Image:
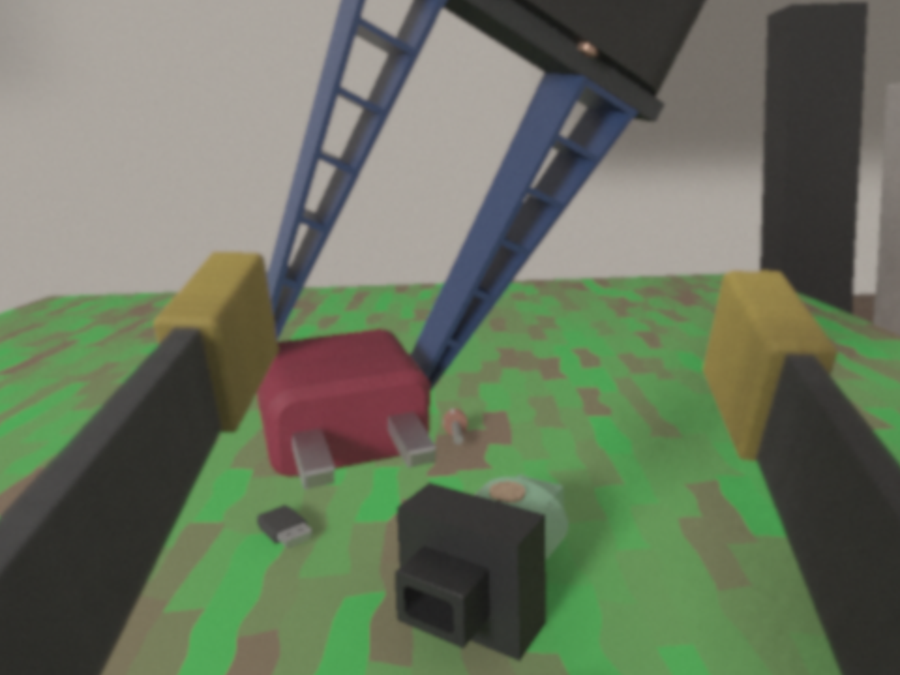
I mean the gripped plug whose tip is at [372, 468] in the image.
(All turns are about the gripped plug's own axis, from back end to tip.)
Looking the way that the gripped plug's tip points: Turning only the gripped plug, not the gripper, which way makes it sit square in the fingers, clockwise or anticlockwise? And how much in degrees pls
27° anticlockwise
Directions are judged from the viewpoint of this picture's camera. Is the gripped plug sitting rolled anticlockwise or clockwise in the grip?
anticlockwise
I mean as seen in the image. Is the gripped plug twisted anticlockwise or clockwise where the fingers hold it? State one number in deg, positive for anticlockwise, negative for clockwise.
27
